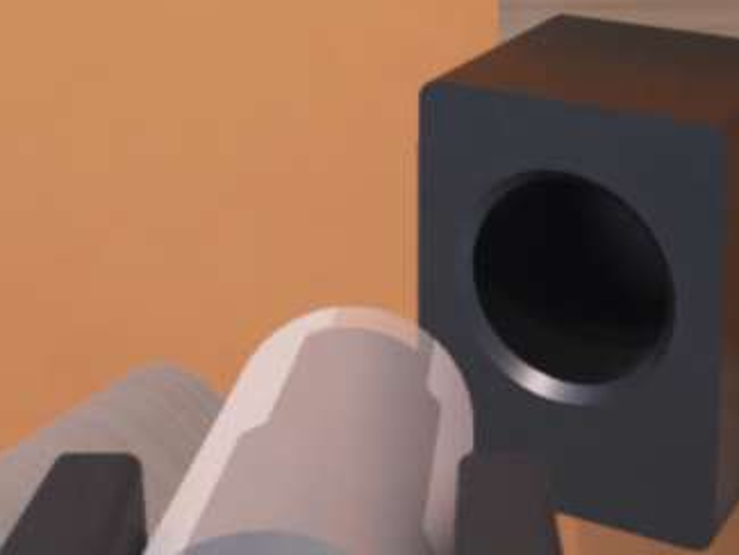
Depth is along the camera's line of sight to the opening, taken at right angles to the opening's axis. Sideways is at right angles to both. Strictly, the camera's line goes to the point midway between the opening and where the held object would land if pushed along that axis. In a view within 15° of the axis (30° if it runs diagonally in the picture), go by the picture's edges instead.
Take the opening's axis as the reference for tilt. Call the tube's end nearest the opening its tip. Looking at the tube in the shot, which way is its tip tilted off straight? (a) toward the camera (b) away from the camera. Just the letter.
b
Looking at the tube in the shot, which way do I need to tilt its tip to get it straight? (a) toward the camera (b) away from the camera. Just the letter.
a
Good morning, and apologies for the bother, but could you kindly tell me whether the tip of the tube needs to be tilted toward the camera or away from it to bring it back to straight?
Toward
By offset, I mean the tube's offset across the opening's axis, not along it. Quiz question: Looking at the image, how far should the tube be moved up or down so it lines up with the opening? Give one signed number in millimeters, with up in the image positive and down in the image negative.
-3.5 mm
